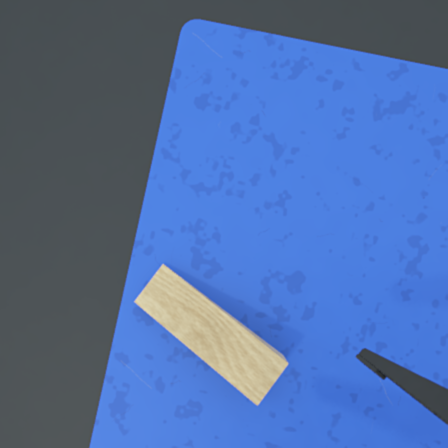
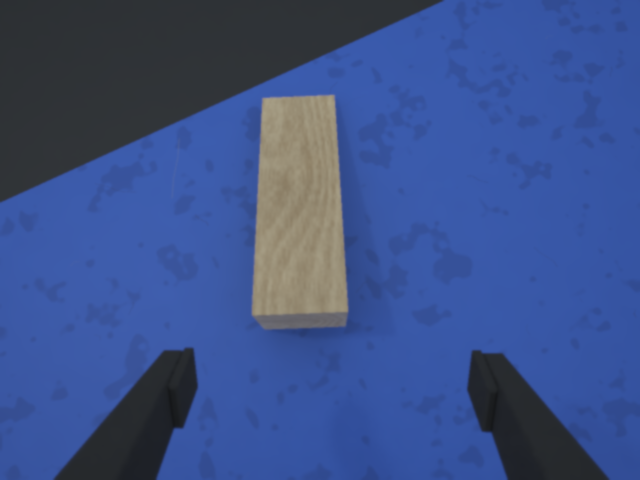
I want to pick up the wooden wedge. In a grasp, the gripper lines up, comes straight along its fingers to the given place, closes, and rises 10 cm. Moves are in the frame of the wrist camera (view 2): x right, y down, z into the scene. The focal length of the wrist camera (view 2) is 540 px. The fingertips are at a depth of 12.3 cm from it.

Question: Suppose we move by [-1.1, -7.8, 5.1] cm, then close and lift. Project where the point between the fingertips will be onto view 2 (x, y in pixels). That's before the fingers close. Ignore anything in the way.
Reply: [295, 89]

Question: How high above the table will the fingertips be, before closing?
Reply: 4.5 cm

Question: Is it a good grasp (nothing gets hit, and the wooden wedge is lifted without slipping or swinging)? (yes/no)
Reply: no

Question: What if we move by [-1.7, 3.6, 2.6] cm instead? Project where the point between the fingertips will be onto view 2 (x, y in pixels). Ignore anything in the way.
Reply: [267, 474]

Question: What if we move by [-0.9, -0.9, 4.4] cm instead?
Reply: [299, 306]
